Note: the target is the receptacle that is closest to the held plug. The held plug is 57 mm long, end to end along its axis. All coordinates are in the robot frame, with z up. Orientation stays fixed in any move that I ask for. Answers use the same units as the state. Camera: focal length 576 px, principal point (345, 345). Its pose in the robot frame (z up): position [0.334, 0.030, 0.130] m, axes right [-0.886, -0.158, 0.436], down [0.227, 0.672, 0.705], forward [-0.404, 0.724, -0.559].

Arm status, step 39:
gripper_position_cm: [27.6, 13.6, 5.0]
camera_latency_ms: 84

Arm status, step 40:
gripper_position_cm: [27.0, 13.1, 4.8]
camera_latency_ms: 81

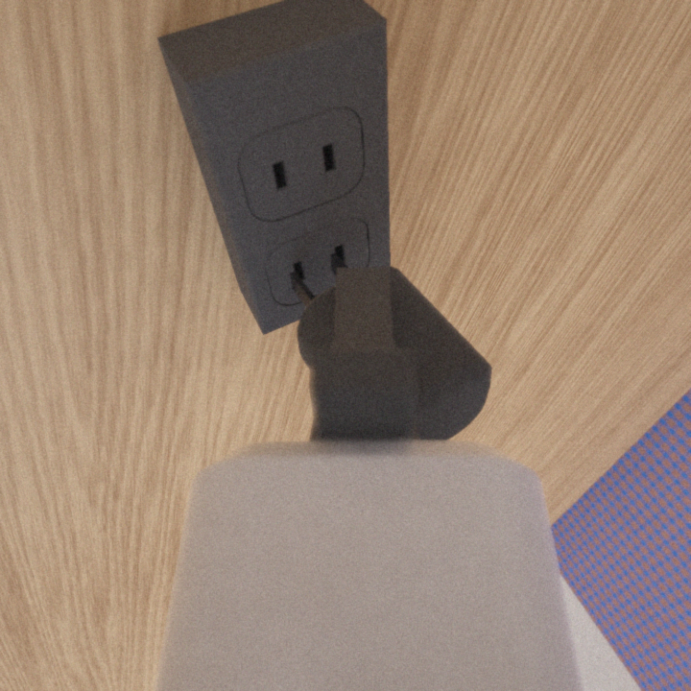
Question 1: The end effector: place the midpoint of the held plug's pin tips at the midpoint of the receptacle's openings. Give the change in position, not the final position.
[-0.4, 0.1, -0.3]
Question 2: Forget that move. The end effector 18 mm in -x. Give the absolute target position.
[25.2, 13.1, 4.8]
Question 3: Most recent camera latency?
81 ms
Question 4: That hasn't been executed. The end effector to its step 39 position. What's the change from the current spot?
[0.6, 0.5, 0.2]
